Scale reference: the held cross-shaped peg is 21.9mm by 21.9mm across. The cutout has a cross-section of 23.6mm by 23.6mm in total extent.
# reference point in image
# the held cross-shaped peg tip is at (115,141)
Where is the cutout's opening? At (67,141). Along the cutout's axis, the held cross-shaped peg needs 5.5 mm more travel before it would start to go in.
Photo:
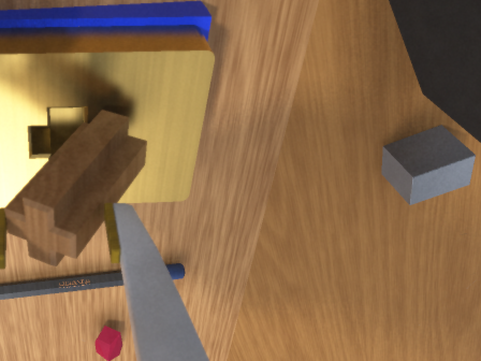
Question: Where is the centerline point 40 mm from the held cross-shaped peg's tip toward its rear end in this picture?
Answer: (53,217)
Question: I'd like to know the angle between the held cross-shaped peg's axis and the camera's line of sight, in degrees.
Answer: 41.9 degrees
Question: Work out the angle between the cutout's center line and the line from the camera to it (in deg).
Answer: 33.6 degrees
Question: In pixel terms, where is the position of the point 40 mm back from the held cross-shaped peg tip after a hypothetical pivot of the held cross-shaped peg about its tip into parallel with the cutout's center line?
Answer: (133,225)
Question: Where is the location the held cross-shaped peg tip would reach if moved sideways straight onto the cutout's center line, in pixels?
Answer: (68,151)
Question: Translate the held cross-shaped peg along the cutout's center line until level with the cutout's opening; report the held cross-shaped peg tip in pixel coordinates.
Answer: (113,132)
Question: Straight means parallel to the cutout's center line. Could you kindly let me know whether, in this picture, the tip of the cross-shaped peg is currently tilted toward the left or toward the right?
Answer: The tip is tilted toward the right.
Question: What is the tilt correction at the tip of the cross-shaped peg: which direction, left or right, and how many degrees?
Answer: Left, 32.1°
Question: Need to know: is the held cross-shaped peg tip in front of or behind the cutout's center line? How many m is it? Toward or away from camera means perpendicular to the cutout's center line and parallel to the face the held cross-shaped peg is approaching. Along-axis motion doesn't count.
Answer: In front, 0.001 m
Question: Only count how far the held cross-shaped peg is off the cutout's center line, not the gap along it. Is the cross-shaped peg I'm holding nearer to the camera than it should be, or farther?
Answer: It's nearer than it should be.
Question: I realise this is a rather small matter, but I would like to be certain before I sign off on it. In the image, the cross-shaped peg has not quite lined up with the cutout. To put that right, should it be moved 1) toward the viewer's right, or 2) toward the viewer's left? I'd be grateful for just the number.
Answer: 2
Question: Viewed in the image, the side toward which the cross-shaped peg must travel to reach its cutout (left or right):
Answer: Left
